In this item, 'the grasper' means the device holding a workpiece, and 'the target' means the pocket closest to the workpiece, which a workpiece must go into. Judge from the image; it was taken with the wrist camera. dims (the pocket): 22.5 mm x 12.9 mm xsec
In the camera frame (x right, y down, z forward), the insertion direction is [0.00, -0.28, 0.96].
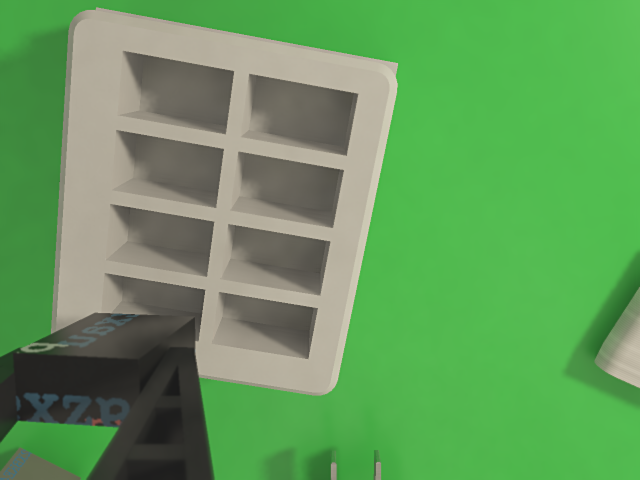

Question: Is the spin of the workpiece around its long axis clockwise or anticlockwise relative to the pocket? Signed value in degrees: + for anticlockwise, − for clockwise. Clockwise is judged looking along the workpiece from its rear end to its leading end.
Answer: 10
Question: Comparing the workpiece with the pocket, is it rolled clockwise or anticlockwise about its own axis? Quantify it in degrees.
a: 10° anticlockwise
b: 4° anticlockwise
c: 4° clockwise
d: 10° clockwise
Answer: a
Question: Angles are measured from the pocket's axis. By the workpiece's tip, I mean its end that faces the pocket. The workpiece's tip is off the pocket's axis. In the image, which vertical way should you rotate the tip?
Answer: Up
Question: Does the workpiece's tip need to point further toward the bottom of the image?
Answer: No
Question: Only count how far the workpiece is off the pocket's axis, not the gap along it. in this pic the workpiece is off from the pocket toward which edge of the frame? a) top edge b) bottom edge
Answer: b
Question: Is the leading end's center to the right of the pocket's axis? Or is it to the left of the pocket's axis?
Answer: right
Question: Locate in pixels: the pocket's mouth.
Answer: (152, 307)
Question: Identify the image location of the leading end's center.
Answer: (145, 342)
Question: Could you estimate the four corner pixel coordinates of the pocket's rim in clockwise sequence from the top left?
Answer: (104, 272), (205, 289), (198, 341), (100, 325)
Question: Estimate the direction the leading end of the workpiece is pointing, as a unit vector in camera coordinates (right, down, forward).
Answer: [0.12, -0.13, 0.98]
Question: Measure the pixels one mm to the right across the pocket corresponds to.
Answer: 4.4
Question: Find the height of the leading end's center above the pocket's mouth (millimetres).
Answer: 14.2 mm
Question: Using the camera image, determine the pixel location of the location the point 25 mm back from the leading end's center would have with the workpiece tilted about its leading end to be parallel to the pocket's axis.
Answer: (102, 408)
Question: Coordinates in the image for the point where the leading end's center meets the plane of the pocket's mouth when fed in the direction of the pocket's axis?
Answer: (162, 315)
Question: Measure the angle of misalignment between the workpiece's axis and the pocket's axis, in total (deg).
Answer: 11°
